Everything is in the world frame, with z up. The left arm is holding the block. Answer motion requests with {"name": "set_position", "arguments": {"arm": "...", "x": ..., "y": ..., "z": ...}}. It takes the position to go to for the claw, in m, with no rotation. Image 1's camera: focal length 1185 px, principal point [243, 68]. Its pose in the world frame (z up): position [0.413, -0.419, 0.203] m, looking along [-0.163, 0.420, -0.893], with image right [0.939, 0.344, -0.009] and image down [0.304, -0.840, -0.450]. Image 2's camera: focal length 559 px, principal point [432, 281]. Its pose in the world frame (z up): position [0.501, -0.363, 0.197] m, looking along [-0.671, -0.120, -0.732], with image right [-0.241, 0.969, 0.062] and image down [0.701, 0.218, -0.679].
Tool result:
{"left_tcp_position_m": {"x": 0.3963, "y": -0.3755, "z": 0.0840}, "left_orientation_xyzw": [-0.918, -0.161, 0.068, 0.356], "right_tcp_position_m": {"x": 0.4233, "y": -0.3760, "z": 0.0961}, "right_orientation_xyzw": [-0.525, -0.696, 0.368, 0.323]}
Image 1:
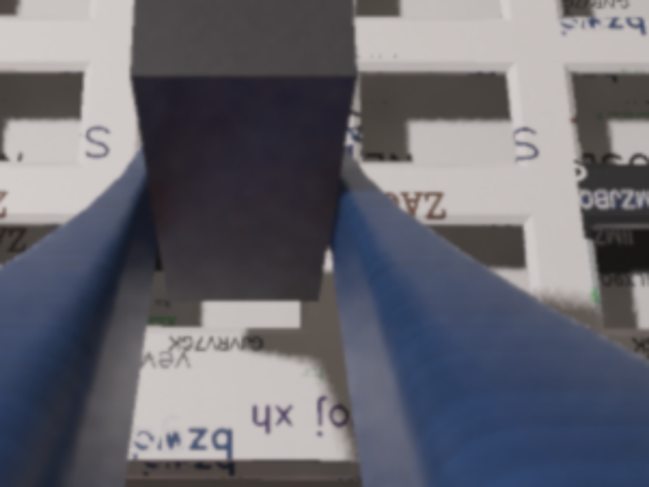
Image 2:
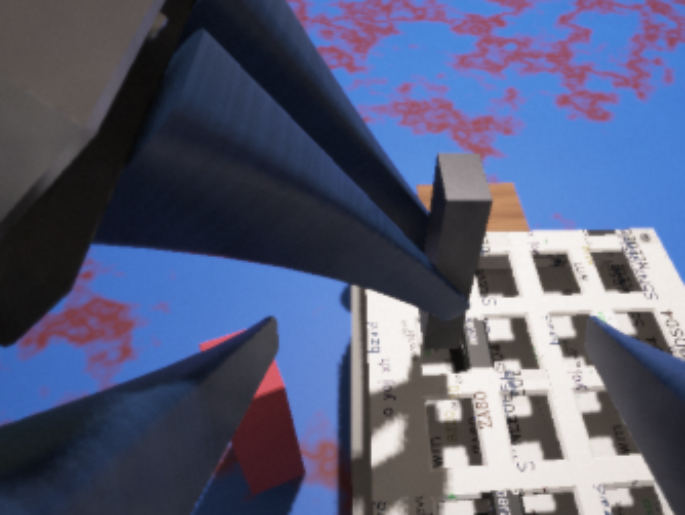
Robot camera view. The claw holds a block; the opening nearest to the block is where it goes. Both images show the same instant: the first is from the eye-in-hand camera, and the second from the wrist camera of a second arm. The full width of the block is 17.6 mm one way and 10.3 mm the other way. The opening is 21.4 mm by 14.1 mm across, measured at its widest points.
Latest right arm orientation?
[-0.525, -0.696, 0.368, 0.323]
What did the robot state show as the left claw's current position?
{"x": 0.3963, "y": -0.3755, "z": 0.0840}
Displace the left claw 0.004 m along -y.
{"name": "set_position", "arguments": {"arm": "left", "x": 0.3963, "y": -0.3795, "z": 0.0840}}
